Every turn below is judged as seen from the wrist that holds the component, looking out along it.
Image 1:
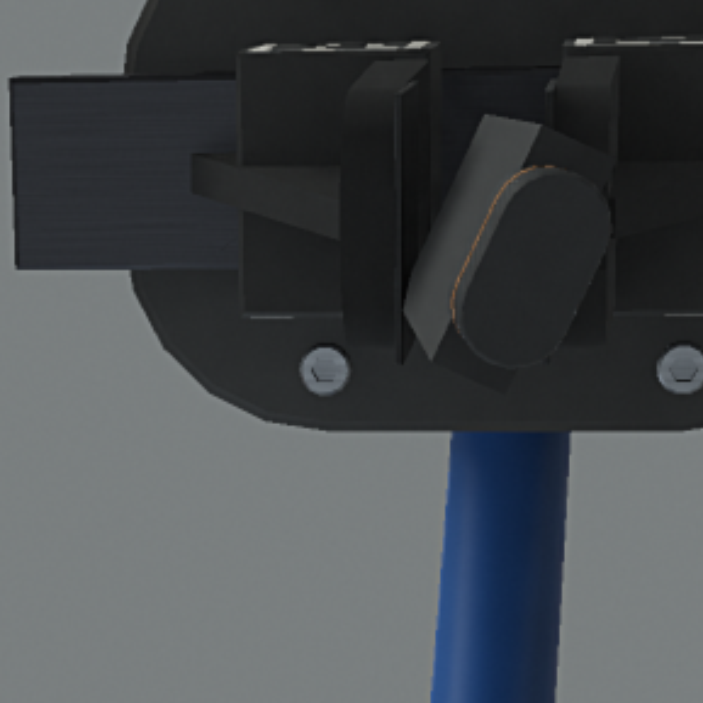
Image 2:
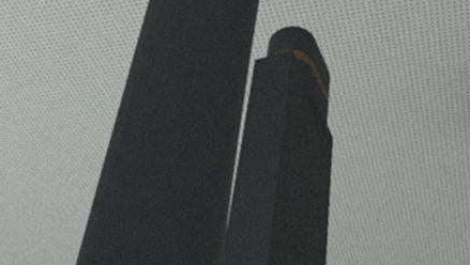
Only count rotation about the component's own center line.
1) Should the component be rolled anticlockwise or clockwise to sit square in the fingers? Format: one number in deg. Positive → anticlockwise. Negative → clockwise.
-25
